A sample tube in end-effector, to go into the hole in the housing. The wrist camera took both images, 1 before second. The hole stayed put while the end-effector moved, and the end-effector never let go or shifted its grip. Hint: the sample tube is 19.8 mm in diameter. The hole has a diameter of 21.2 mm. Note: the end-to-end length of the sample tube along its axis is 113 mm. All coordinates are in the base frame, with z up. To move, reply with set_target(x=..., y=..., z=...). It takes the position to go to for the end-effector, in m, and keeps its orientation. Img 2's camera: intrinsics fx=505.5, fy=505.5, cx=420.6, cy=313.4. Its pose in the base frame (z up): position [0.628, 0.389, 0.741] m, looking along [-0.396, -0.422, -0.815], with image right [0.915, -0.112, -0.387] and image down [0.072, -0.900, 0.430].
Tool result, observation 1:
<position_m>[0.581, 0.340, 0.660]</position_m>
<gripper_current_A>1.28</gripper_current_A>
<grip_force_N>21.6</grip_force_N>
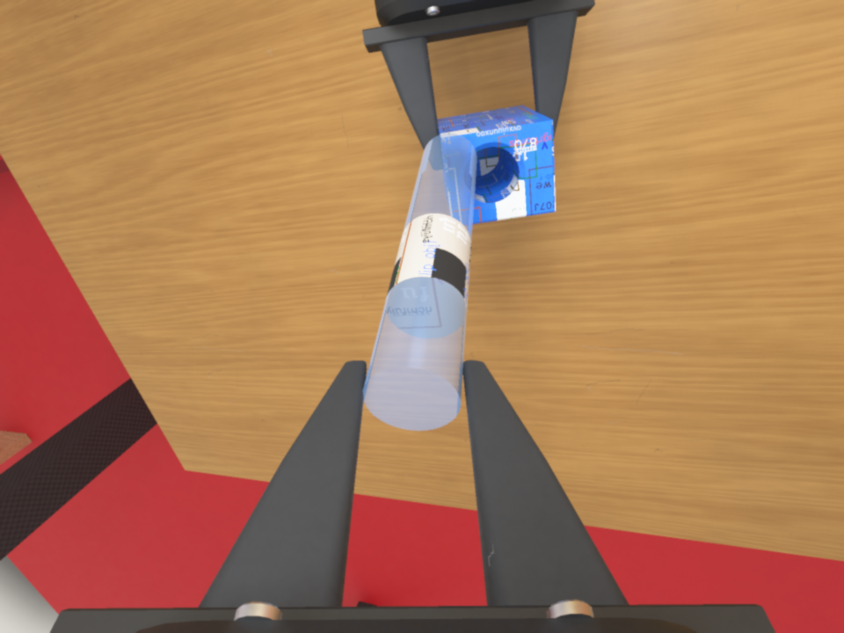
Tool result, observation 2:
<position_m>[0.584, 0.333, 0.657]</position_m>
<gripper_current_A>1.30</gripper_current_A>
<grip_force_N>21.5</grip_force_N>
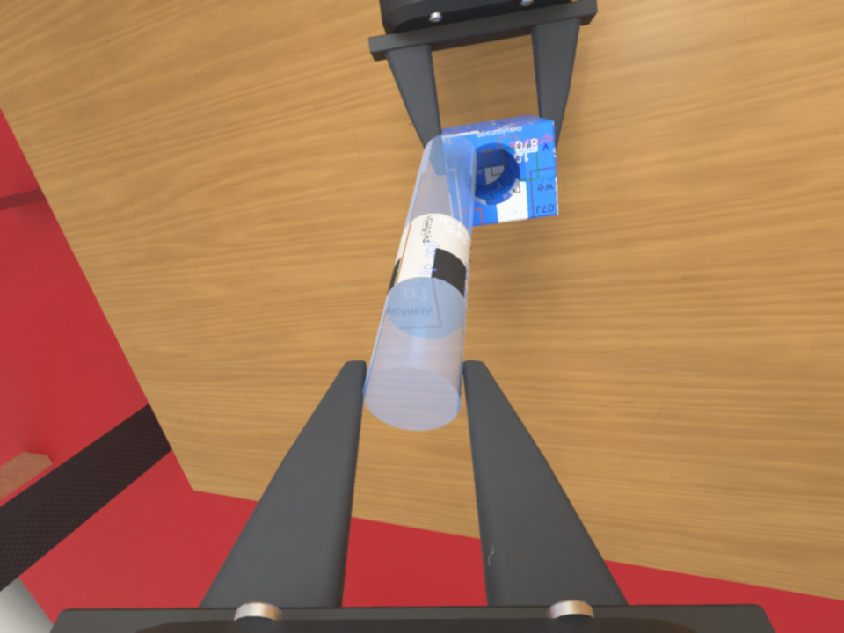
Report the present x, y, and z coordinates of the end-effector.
[0.584, 0.333, 0.657]

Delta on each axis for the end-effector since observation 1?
[0.003, -0.007, -0.003]

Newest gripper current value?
1.30 A
